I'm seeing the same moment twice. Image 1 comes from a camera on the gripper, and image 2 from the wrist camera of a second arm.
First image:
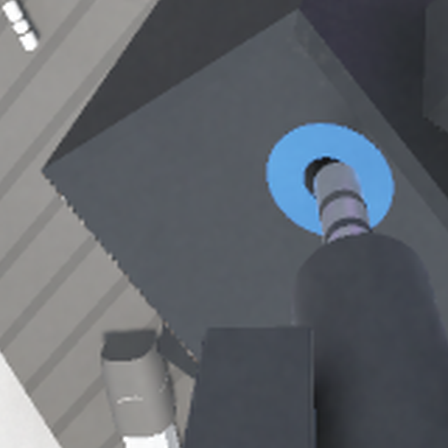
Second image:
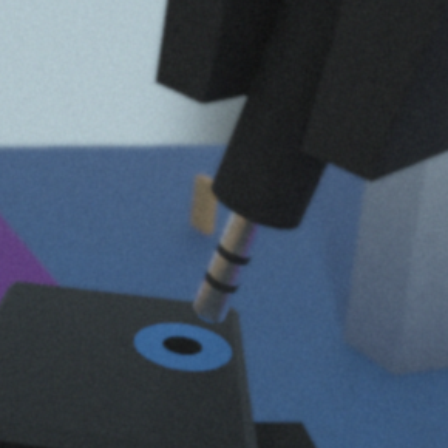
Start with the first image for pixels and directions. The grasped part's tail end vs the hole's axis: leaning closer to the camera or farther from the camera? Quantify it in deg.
Closer, 8°

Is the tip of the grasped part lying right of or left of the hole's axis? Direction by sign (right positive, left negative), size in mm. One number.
0.4

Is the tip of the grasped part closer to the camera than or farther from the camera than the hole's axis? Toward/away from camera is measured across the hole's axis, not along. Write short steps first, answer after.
The first image: leading end at (335, 179), hole at (329, 180)
The second image: leading end at (207, 315), hole at (182, 345)
Let g be the gap along the axis, d the offset away from the first image's camera, and s the offset to the right in the first image
s ≈ 0.4 mm
In the first image it looks -0.2 mm out along the axis: 0.59 g + 0.81 d = -0.2
In the second image it looks 3.4 mm out along the axis: 0.89 g - 0.27 d - 0.36 s = 3.4
Solving: g = 3.2 mm, d = -2.6 mm
Final answer: Closer
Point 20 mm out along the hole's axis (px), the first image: (268, 360)
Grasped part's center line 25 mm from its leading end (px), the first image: (387, 415)
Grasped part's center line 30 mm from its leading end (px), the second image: (318, 57)
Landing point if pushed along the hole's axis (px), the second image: (205, 343)
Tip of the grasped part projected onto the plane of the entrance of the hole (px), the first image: (343, 155)

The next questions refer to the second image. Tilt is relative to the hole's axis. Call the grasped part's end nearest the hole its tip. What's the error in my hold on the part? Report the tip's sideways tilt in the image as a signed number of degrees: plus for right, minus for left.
-16°

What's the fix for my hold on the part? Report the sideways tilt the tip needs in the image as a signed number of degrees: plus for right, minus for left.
16°
